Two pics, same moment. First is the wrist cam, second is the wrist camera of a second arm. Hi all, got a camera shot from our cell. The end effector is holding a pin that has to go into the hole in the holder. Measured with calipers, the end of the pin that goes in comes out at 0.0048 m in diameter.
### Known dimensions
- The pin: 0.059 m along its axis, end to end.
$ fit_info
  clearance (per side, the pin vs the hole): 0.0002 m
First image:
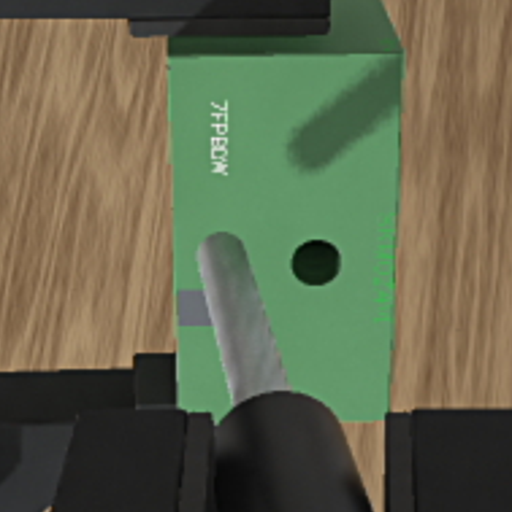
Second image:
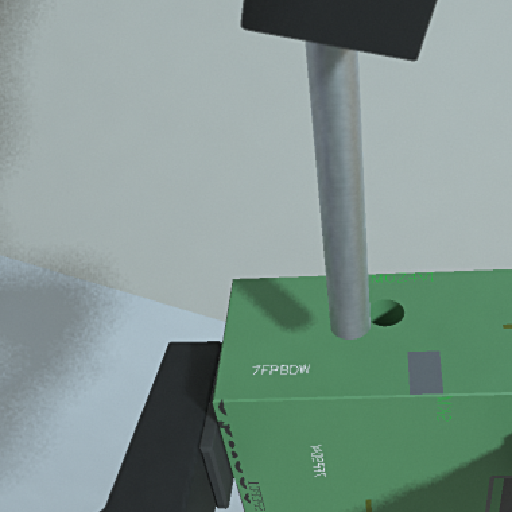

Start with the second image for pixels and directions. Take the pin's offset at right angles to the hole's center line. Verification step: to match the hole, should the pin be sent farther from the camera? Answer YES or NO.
YES
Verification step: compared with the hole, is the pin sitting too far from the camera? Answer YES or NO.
NO
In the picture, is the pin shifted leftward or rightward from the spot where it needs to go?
It's shifted leftward.
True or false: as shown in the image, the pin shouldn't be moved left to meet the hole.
True
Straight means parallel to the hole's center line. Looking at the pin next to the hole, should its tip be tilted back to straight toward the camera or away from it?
Its tip should be tilted back away from the camera.
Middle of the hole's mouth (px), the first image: x=316, y=263
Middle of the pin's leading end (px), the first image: x=221, y=255
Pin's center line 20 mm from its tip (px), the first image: x=246, y=343
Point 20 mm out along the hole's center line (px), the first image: x=332, y=347
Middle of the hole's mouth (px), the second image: x=385, y=312
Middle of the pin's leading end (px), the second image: x=350, y=326
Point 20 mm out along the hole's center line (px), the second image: x=381, y=189
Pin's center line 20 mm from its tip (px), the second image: x=340, y=177
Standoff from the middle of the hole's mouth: 7.6 mm
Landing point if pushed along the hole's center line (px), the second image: x=353, y=368
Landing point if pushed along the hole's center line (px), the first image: x=219, y=226
